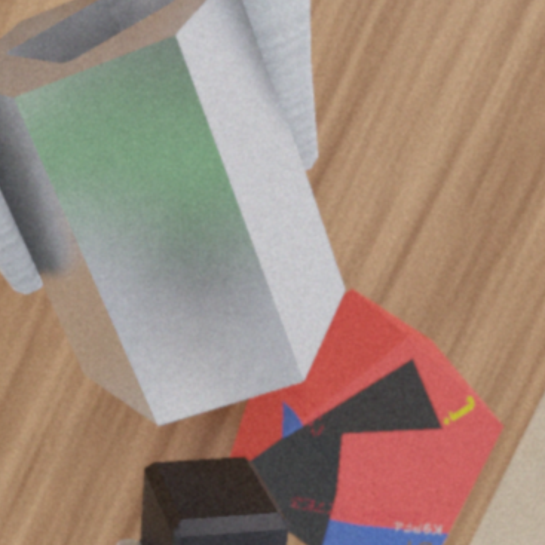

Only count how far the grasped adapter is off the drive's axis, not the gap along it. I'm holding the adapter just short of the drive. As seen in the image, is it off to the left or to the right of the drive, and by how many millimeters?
To the left, 1.5 mm
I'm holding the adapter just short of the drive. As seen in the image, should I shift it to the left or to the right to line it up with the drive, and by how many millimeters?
To the right, 1.5 mm
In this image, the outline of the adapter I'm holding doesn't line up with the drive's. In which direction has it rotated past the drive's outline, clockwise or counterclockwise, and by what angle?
Counterclockwise, 19°.
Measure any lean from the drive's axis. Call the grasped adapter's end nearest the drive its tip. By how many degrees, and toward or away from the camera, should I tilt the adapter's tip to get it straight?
9 degrees, toward the camera.
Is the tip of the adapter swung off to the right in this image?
Yes.
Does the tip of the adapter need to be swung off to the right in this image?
No.
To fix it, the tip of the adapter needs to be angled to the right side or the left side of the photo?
It needs to be angled to the left side.
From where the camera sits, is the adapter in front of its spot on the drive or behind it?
behind
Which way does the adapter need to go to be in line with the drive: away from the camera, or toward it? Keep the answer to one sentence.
It needs to go toward the camera.
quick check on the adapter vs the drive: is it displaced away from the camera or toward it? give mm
away from the camera, 3.9 mm
